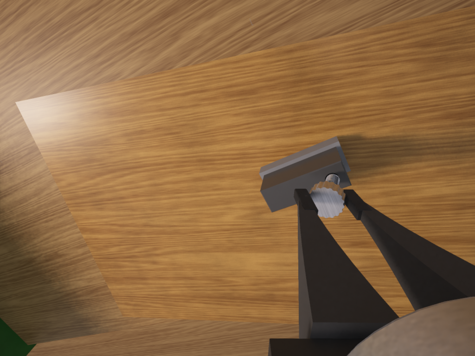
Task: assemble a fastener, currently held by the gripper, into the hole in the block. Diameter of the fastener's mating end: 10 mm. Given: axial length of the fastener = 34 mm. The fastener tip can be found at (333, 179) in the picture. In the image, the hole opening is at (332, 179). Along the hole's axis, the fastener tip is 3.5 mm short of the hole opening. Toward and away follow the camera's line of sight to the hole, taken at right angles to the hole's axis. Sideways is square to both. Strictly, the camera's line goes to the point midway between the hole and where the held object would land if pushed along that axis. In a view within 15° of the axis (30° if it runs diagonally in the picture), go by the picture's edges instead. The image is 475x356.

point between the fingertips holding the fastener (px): (323, 193)
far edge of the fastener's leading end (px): (334, 185)
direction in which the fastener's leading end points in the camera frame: [0.43, -0.45, 0.78]
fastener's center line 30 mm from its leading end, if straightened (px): (338, 199)
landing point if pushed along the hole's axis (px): (332, 177)
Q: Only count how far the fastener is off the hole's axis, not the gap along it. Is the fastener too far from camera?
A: No
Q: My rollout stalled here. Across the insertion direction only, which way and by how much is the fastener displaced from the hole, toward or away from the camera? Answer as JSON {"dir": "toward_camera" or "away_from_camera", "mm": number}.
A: {"dir": "toward_camera", "mm": 1.4}
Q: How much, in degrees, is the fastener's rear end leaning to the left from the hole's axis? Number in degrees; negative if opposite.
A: 14.6
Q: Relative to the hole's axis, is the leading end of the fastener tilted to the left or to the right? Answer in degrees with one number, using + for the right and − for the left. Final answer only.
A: 14.6
